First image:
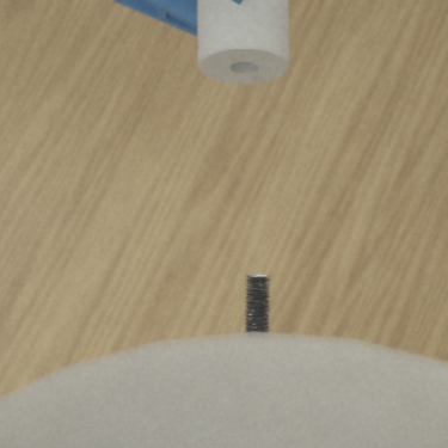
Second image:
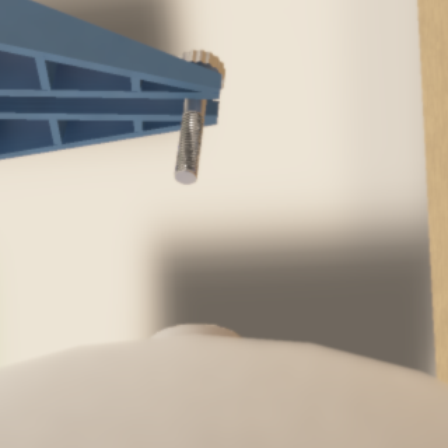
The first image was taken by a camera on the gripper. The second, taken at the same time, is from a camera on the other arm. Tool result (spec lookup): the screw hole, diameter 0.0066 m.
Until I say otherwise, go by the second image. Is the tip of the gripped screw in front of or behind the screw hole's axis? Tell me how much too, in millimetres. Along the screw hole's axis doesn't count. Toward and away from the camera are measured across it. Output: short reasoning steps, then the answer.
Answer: The second image: tip at (185, 178), screw hole at (195, 344)
The first image: tip at (258, 274), screw hole at (243, 67)
Let g be the gap along the axis, d the offset away from the second image's camera, and s the offset to the right in the second image
s ≈ -2.2 mm
In the second image it looks 41.4 mm out along the axis: 0.91 g - 0.42 d = 41.4
In the first image it looks 2.5 mm across the axis (right is positive): 1.0 d - 0.02 s = 2.5
Solving: g = 46.6 mm, d = 2.5 mm
Answer: 2.5 mm behind
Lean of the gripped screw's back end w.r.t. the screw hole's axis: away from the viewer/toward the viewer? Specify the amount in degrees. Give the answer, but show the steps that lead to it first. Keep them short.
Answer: Tip at (185, 178)
20 mm back along its center line: (193, 117)
If it were straight, that would be at (185, 118)
The difference has a component of 1.7 px toward the viewer
At about 2.76 px/mm, that's 1.7 / 2.76 = 0.6 mm
Its back end leans asin(0.6 / 20) = 2° that way, so its tip points away from the viewer
Answer: 2° toward
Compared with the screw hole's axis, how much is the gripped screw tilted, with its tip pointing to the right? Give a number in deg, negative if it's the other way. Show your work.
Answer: Tip at (185, 178)
20 mm back along its center line: (193, 117)
If it were straight, that would be at (185, 118)
The difference has a component of 7.9 px to the right
At about 3.8 px/mm, that's 7.9 / 3.8 = 2.1 mm
Its back end leans asin(2.1 / 20) = 6° that way, so its tip points to the left
Answer: -6
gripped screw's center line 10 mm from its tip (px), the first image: (257, 318)
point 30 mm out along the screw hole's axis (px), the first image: (245, 200)
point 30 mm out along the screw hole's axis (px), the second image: (194, 227)
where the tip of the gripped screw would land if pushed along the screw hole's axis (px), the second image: (185, 349)
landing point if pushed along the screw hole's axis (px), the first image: (255, 64)
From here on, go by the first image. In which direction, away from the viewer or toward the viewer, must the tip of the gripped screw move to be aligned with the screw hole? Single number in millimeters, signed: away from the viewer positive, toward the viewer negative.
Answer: 2.1
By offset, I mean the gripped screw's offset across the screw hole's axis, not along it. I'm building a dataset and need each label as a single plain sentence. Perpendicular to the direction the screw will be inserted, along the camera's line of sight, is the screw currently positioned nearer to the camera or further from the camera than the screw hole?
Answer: It is positioned nearer to the camera.
